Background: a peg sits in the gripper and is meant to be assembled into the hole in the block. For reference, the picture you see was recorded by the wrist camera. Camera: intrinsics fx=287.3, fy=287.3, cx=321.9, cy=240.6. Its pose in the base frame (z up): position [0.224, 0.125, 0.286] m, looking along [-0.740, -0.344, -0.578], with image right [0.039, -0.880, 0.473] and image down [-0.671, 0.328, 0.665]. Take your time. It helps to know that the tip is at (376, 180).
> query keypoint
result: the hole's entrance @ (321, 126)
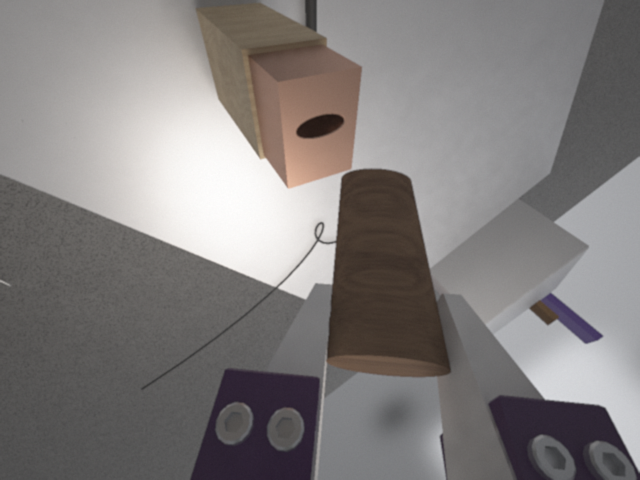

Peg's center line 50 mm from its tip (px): (381, 276)
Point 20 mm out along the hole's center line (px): (339, 143)
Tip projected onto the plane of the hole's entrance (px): (314, 123)
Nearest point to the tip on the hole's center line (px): (382, 183)
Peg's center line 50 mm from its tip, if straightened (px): (467, 265)
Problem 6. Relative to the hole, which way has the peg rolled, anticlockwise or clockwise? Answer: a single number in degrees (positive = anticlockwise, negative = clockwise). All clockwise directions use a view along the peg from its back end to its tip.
0
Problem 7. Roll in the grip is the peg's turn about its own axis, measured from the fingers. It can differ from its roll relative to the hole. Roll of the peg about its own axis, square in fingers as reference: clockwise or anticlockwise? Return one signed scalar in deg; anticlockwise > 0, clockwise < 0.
0
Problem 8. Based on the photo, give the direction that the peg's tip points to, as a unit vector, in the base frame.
[-0.02, -0.55, -0.83]
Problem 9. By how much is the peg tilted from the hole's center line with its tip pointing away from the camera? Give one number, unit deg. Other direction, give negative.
26
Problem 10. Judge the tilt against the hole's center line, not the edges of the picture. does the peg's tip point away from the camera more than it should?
yes
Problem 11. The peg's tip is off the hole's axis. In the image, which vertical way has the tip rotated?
Up
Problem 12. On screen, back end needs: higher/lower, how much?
Higher, 22°
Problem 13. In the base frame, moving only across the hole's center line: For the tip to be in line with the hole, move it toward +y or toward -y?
-y
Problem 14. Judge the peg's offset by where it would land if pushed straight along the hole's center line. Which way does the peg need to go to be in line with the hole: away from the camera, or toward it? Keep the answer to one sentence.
It needs to go away from the camera.
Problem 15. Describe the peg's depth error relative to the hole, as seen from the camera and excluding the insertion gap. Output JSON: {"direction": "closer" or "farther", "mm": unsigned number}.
{"direction": "closer", "mm": 4.7}
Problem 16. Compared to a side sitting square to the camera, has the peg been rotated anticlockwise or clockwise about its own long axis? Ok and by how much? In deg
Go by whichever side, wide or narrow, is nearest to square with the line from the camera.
Clockwise, 11°
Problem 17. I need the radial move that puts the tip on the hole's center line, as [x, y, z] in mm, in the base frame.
[-2.6, -4.2, 0.0]
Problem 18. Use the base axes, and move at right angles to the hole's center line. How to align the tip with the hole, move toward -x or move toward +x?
-x
